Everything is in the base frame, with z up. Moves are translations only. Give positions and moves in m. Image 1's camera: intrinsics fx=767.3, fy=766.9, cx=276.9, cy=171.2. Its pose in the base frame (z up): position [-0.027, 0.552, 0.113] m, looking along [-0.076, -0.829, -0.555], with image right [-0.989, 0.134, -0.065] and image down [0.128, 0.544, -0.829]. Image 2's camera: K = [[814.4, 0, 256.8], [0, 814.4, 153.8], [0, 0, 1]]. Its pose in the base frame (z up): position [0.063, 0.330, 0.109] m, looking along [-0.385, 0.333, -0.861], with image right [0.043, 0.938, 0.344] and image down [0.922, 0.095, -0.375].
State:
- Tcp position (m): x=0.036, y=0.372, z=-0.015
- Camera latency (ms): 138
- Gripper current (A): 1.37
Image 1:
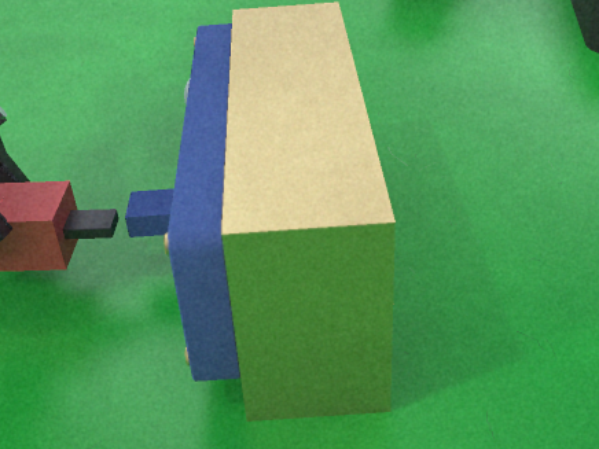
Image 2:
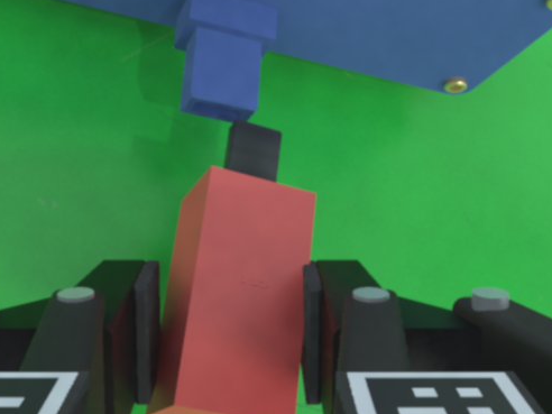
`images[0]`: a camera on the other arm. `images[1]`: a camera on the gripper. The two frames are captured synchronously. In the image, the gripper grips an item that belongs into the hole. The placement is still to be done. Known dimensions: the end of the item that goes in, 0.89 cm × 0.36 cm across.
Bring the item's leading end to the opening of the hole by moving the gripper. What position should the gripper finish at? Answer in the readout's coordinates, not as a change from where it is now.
x=0.032, y=0.366, z=-0.017
